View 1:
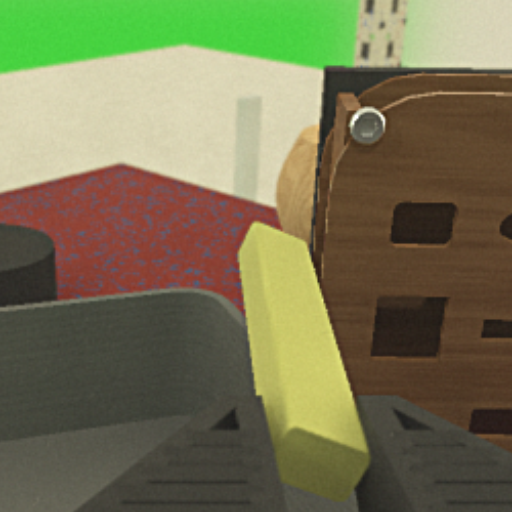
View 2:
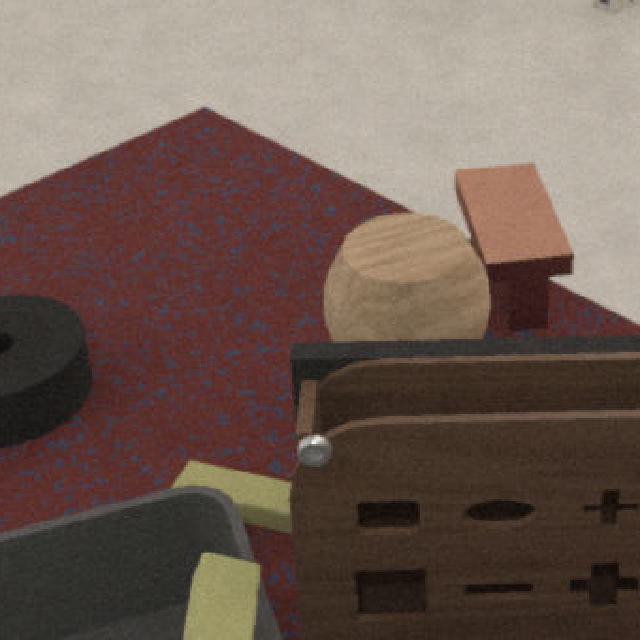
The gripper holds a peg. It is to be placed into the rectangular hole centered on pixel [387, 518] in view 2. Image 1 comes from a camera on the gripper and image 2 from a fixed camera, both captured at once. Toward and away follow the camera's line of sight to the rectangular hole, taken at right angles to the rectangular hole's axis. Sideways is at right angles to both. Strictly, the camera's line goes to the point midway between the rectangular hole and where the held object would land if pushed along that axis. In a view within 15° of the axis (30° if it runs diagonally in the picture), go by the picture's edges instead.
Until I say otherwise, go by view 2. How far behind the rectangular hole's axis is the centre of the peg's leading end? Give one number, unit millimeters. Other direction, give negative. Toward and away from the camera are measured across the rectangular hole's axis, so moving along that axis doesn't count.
5.3

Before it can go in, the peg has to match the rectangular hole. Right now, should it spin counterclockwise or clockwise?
counterclockwise

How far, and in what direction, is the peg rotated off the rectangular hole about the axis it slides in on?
22 degrees clockwise

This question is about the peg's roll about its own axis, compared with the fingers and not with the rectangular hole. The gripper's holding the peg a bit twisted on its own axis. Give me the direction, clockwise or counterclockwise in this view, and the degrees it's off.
Clockwise, 23°

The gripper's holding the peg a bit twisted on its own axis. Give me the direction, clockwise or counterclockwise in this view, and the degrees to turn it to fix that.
Counterclockwise, 23°

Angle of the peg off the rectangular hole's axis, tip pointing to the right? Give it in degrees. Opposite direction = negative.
-1
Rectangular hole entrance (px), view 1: [423, 225]
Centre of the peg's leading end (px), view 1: [272, 250]
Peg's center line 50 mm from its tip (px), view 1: [299, 377]
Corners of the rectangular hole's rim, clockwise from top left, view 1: [394, 201], [459, 203], [452, 248], [388, 246]
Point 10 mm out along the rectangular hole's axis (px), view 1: [434, 243]
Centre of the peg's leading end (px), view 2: [227, 572]
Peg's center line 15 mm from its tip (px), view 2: [218, 638]
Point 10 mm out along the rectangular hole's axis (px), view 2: [386, 557]
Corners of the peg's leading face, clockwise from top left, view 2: [203, 551], [262, 564], [249, 592], [191, 579]
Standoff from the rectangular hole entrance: 10.7 mm
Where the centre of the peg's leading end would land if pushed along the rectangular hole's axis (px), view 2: [233, 529]
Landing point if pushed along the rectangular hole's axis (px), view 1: [269, 230]
